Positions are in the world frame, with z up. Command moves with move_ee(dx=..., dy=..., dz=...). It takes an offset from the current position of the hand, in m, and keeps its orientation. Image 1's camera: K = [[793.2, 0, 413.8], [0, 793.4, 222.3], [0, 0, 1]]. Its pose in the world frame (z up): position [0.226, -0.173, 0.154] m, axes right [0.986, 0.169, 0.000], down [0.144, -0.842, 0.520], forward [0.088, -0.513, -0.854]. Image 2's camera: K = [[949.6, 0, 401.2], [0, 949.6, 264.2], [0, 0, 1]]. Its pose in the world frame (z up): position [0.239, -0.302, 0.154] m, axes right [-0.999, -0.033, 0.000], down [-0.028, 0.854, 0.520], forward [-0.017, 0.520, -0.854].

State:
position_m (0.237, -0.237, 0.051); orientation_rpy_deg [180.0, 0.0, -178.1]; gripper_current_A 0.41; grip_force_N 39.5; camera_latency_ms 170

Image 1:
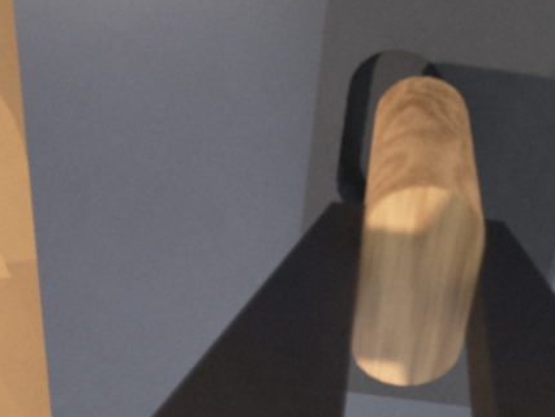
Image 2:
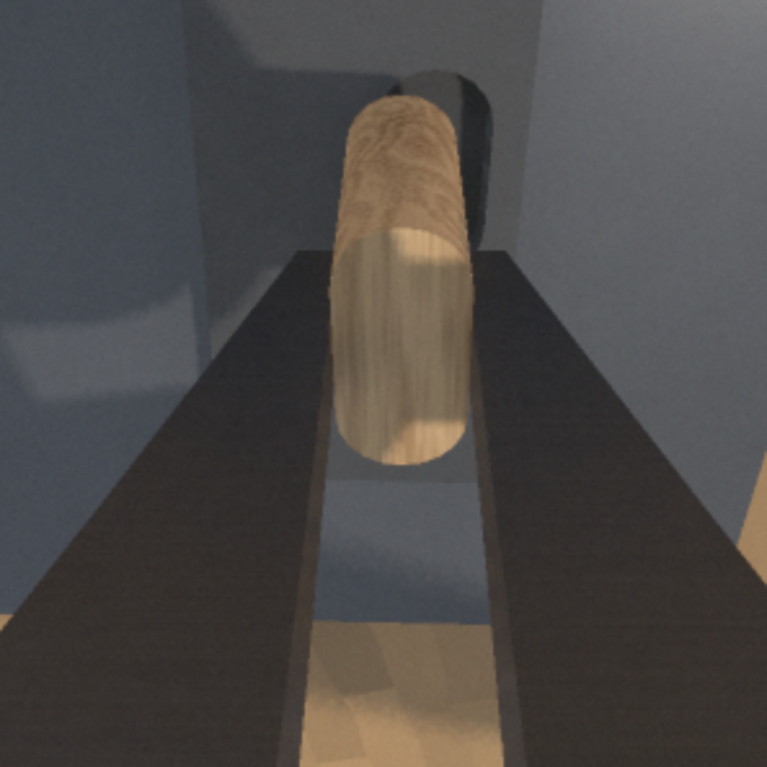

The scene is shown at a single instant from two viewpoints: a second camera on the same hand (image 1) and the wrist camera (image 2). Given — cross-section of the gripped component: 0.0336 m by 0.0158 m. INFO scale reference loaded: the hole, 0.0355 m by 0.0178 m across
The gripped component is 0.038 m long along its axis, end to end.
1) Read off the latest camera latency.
170 ms
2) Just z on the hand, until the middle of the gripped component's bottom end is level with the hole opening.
move_ee(dx=0.000, dy=0.000, dz=-0.008)
